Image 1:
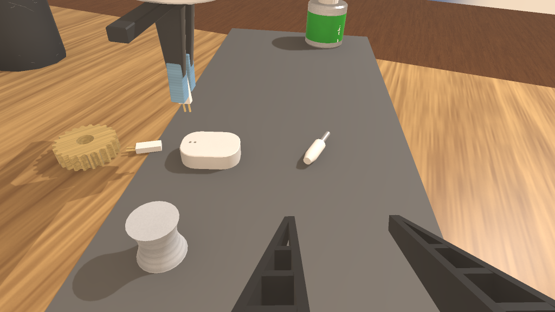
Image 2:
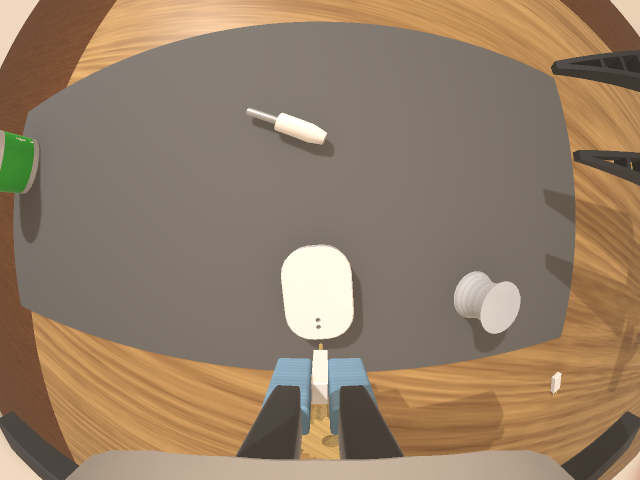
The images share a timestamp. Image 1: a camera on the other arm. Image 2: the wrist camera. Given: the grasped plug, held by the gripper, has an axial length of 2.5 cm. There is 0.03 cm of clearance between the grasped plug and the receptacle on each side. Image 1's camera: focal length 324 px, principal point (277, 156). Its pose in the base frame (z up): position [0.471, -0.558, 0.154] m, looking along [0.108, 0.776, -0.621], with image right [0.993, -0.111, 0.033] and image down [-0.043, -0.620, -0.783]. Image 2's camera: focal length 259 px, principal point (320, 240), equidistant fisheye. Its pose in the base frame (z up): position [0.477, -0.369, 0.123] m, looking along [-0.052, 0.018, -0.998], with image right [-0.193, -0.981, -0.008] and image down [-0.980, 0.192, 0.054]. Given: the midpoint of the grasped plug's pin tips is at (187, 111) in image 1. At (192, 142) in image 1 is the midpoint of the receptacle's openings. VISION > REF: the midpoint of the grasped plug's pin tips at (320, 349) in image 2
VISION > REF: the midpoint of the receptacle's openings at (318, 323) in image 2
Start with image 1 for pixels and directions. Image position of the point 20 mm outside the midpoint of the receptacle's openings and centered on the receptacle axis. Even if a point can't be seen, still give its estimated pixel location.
(188, 118)
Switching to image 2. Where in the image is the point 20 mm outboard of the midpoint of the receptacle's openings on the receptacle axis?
(317, 342)
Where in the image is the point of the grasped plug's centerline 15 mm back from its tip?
(320, 373)
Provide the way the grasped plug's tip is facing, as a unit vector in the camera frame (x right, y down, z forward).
[0.02, -0.11, 0.99]
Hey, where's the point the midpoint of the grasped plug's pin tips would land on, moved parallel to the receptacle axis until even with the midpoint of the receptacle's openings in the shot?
(321, 322)
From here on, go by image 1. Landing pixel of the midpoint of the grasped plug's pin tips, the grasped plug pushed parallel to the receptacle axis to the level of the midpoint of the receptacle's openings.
(192, 143)
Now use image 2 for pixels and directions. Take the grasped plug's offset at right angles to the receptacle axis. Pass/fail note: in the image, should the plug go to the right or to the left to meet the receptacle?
To the left
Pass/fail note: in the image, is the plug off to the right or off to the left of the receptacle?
Off to the right
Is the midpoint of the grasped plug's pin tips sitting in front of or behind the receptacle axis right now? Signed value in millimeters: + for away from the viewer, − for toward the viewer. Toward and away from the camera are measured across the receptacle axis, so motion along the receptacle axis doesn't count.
-0.7
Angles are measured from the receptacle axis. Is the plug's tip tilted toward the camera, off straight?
Yes.
